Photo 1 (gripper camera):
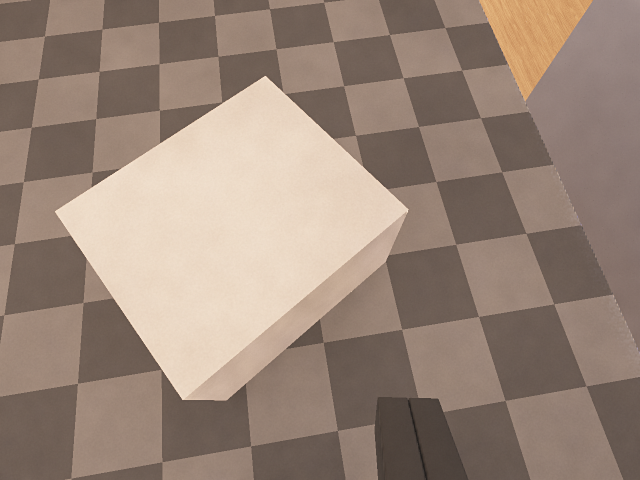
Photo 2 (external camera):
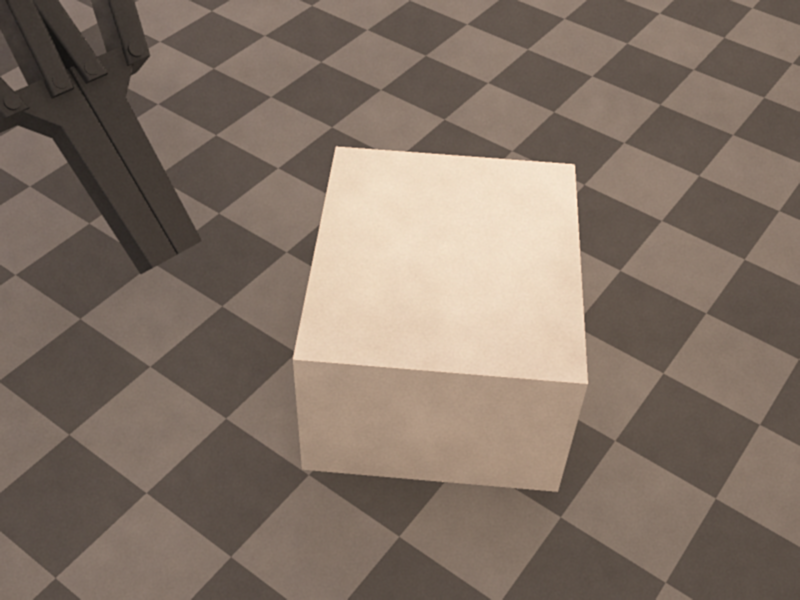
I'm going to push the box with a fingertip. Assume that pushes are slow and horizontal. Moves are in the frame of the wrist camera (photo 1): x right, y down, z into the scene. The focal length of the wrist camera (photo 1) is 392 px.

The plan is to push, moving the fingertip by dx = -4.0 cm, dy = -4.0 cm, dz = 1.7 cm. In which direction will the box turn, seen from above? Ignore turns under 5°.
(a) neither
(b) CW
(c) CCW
a

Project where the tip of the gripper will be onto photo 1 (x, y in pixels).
(278, 277)
